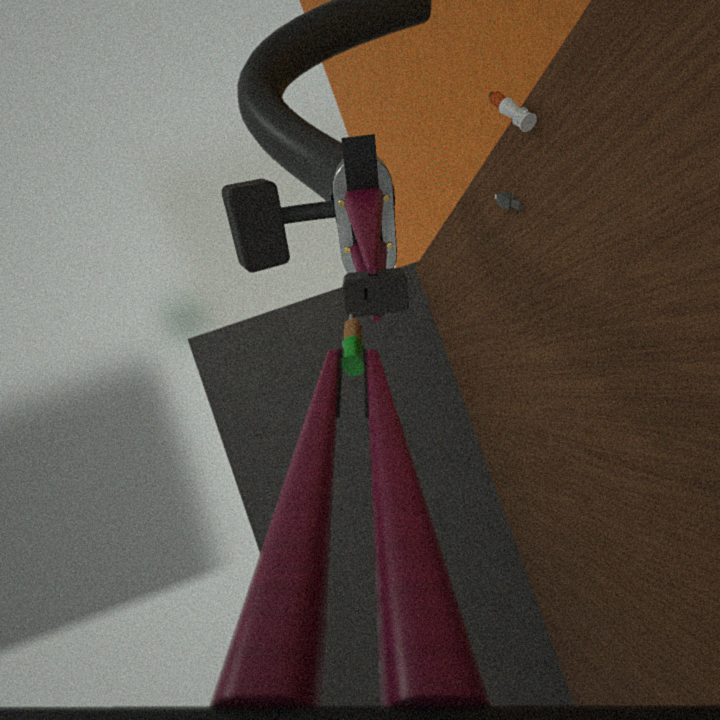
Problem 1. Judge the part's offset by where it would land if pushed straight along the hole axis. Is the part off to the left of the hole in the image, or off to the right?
It's off to the left.

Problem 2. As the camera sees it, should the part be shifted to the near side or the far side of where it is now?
the near side

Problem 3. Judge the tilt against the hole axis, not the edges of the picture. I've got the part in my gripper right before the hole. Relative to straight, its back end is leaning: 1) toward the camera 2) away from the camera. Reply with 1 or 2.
2

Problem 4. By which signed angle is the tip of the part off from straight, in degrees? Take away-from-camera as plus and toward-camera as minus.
-5.2°

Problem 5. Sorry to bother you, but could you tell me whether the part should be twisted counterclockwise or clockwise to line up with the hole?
Clockwise

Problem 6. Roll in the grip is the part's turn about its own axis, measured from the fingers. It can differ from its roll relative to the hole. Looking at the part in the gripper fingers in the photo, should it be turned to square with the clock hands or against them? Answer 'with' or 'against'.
with

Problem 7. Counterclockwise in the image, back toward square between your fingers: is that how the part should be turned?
No

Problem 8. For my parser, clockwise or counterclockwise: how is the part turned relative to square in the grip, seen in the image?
counterclockwise
